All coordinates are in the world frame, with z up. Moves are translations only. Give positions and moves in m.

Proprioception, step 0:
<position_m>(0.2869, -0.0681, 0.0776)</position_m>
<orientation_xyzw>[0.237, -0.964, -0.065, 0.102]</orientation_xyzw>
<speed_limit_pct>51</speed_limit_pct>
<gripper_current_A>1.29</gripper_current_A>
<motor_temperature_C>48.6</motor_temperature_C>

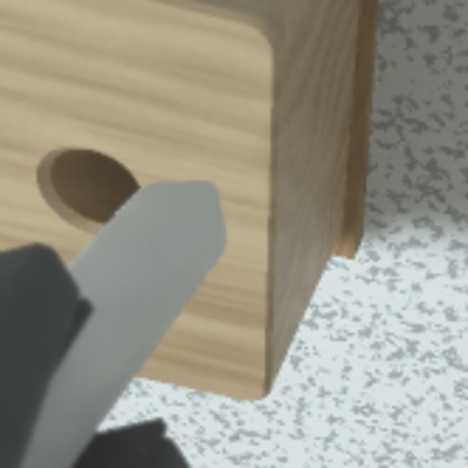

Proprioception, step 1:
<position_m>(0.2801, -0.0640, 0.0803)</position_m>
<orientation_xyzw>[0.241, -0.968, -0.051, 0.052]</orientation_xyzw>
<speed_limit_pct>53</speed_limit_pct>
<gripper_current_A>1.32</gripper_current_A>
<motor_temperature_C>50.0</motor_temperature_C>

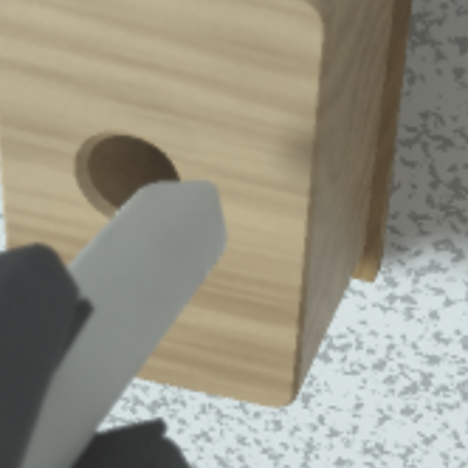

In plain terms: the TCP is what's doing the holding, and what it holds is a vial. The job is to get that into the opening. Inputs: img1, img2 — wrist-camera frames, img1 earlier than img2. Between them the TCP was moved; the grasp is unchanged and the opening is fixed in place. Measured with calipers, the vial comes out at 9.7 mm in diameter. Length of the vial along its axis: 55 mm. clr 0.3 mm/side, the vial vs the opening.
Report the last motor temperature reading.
50.0 C
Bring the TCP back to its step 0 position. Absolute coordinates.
(0.2869, -0.0681, 0.0776)
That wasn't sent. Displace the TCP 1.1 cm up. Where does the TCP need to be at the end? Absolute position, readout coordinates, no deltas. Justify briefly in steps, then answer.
Now at (0.2801, -0.0640, 0.0803)
Move by (0.0000, 0.0000, 0.0110)
x: 0.2801 + 0.0000 = 0.2801
y: -0.0640 + 0.0000 = -0.0640
z: 0.0803 + 0.0110 = 0.0913
Answer: (0.2801, -0.0640, 0.0913)
